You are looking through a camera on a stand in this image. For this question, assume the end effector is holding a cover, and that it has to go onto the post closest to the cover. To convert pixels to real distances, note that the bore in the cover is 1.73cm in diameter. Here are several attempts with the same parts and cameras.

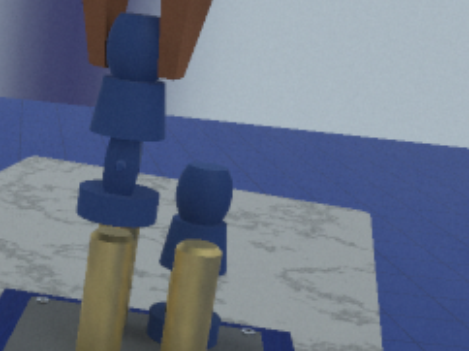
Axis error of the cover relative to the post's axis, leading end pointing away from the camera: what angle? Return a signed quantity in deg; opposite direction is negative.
0

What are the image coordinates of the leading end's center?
[115, 216]

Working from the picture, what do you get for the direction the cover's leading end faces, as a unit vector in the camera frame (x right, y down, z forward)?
[-0.11, 0.96, 0.27]

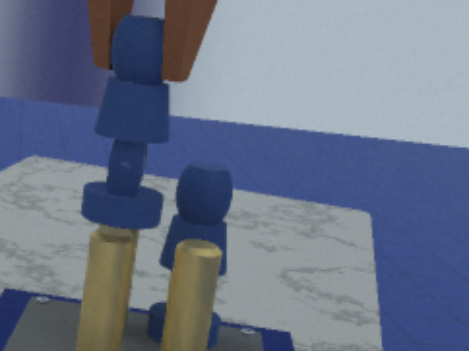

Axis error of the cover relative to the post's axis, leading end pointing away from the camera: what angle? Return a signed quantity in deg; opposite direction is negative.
0

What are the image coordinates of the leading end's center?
[120, 218]

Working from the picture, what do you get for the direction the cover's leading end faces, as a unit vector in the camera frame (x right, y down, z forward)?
[-0.11, 0.96, 0.27]

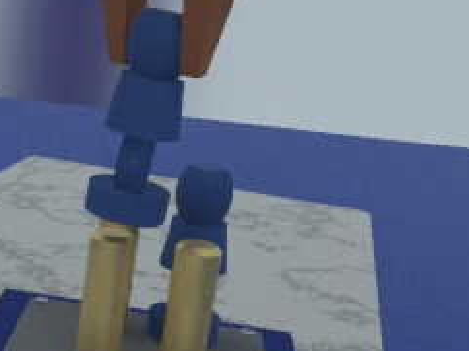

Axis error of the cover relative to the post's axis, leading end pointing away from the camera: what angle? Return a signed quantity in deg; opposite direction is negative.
2

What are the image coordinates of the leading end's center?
[124, 213]

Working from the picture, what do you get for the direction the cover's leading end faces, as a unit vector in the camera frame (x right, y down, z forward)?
[-0.18, 0.93, 0.31]

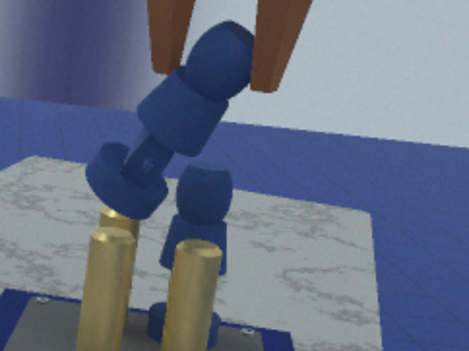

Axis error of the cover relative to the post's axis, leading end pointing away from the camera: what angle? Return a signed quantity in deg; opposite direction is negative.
18

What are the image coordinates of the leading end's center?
[118, 191]

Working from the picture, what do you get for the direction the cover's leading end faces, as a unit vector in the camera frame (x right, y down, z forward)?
[-0.53, 0.67, 0.53]
